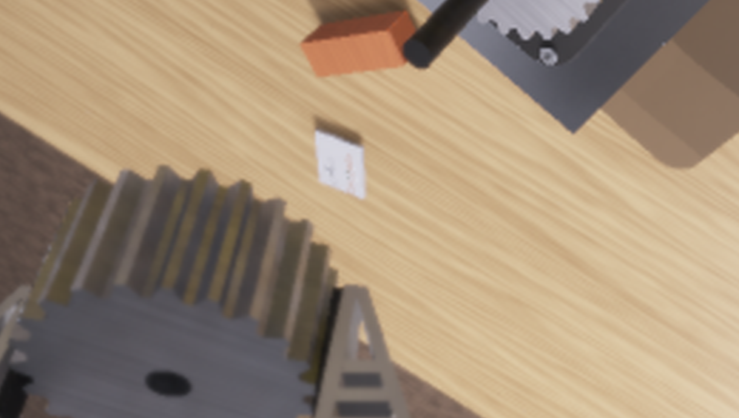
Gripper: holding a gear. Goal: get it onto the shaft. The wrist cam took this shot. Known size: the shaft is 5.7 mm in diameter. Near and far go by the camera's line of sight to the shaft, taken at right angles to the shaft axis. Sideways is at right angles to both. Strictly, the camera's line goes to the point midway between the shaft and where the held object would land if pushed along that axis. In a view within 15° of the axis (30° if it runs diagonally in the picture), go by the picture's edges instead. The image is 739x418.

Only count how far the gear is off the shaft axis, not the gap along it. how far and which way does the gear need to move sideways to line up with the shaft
1.9 mm right
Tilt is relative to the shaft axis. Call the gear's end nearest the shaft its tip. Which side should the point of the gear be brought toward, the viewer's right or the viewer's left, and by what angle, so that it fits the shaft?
The viewer's right, 19°
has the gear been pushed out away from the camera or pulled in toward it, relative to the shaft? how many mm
pushed out away from the camera, 9.6 mm
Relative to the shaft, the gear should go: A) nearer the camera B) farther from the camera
A
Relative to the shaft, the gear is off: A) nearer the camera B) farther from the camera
B
